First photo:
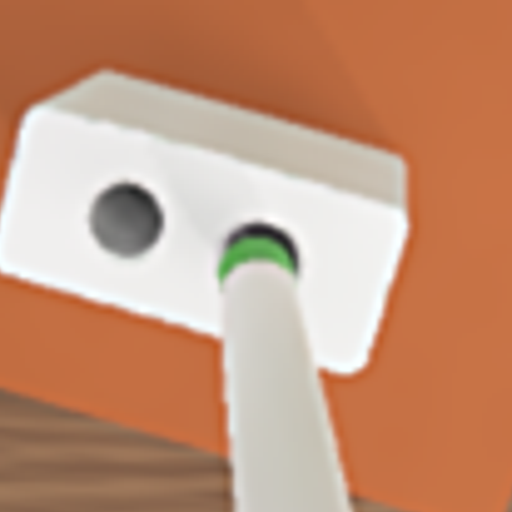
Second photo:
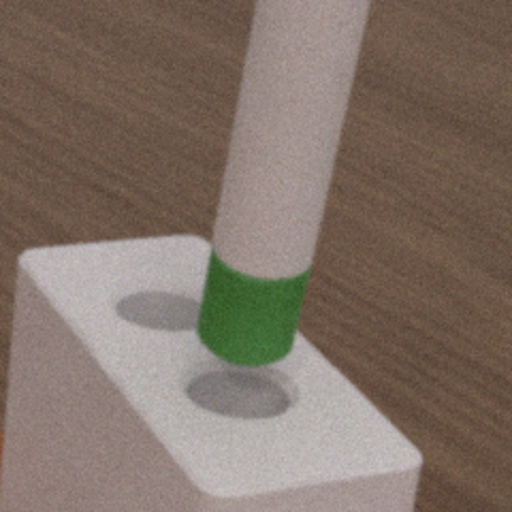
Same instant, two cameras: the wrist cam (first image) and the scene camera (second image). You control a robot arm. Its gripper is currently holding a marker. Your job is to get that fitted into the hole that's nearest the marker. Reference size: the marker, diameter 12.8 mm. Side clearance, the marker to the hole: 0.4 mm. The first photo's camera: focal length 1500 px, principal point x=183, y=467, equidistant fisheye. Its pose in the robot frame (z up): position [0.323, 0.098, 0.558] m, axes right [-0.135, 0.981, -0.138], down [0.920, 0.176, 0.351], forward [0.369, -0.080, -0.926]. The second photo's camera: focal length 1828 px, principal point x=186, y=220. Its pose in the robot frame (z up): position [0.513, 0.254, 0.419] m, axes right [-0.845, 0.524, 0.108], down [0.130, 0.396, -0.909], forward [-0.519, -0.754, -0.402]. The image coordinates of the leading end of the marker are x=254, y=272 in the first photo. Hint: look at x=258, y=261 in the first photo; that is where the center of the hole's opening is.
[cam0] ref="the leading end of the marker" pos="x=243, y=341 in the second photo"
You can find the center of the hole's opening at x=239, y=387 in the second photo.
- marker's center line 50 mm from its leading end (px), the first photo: x=271, y=377
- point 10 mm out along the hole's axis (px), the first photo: x=253, y=274
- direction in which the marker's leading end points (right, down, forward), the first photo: [0.00, -0.41, 0.91]
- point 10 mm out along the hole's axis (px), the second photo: x=248, y=320
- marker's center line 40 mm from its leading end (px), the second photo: x=298, y=72
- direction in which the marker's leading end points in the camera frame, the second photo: [-0.15, 0.83, 0.53]
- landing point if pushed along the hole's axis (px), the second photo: x=237, y=388
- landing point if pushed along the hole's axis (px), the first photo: x=258, y=263
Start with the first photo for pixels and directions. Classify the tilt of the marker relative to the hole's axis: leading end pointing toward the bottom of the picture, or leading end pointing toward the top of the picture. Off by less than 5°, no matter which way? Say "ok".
ok
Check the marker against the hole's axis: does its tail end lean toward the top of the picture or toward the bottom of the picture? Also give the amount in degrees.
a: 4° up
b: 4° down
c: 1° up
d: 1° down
b
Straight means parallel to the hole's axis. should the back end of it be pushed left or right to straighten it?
left
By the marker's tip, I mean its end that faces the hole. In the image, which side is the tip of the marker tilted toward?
Left
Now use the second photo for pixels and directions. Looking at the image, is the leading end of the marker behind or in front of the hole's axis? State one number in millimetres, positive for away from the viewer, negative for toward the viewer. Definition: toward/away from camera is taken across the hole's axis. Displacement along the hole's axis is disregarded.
-0.2
